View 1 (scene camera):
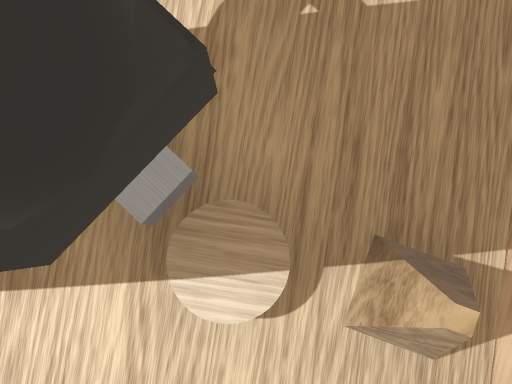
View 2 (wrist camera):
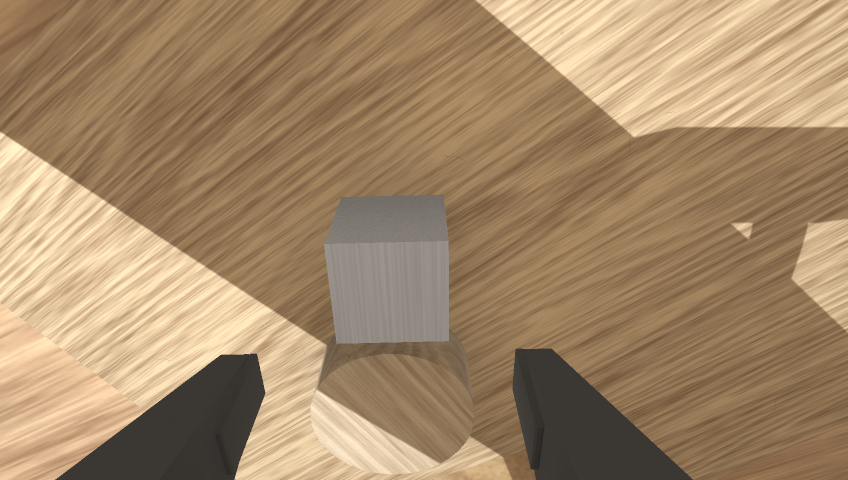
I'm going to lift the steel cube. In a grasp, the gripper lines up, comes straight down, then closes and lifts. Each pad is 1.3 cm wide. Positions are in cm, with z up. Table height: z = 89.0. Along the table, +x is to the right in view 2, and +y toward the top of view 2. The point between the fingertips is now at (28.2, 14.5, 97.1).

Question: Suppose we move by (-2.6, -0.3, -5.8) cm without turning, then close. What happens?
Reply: A finger hits the steel cube on the way in.

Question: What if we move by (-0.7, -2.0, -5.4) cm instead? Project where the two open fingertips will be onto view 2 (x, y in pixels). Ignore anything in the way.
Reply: (293, 314) and (466, 311)

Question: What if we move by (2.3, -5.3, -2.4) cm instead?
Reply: (371, 444) and (556, 440)
